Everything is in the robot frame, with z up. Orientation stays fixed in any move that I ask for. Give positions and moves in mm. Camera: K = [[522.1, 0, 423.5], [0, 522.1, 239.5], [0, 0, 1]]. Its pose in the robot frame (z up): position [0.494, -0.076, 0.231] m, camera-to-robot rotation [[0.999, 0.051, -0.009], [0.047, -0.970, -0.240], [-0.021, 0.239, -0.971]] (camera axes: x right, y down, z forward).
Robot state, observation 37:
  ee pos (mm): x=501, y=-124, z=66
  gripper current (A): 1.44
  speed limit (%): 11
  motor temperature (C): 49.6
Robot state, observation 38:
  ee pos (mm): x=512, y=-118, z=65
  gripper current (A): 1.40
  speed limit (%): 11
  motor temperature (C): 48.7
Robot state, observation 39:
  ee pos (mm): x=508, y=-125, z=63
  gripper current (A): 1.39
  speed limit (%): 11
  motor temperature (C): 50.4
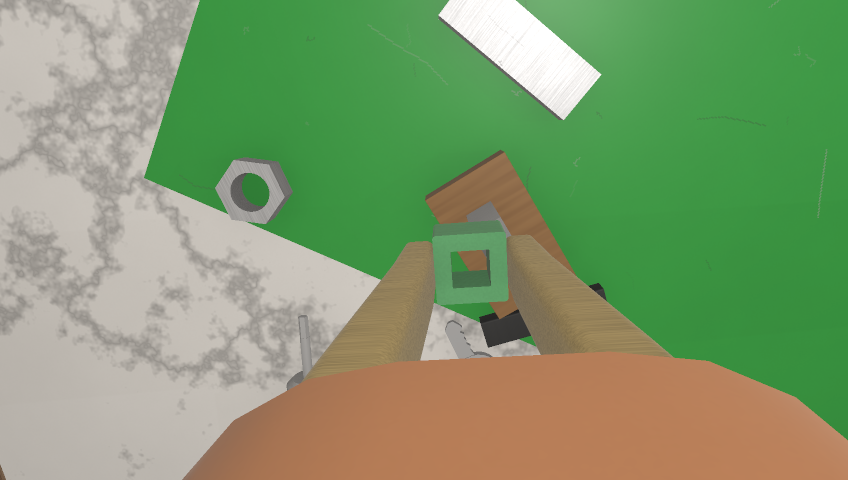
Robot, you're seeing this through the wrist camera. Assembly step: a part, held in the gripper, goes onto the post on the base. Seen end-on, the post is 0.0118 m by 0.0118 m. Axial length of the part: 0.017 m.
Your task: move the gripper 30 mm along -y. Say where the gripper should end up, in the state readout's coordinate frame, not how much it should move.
x=508, y=-155, z=63

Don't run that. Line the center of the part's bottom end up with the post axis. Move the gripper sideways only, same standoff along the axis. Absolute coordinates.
x=517, y=-120, z=63

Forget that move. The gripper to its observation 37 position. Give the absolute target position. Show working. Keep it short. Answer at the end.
Now at x=508, y=-125, z=63
Move by x=-7, y=1, z=3
x: 508 - 7 = 501
y: -125 + 1 = -124
z: 63 + 3 = 66
Answer: x=501, y=-124, z=66
